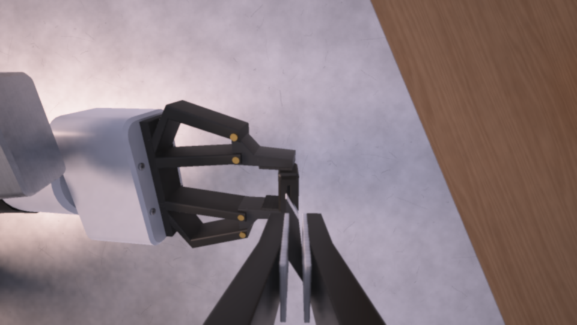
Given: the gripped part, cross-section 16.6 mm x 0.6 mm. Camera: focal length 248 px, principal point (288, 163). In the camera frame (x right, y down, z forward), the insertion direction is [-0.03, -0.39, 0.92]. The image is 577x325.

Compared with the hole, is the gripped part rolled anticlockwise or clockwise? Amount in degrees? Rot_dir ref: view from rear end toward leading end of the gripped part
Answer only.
Anticlockwise, 26°
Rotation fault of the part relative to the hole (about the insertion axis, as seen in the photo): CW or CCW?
CCW
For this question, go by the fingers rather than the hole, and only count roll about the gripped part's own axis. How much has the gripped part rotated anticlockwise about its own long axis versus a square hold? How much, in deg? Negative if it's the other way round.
26
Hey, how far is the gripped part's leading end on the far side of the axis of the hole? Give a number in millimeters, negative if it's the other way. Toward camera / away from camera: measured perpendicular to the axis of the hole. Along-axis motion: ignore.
0
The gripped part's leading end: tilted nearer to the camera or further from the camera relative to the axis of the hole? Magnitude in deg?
0°
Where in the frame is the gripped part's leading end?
(291, 200)
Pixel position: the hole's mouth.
(288, 198)
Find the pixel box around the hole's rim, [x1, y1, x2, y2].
[287, 185, 290, 210]
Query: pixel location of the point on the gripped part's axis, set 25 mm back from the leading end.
(293, 226)
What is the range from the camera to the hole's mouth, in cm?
15.7 cm
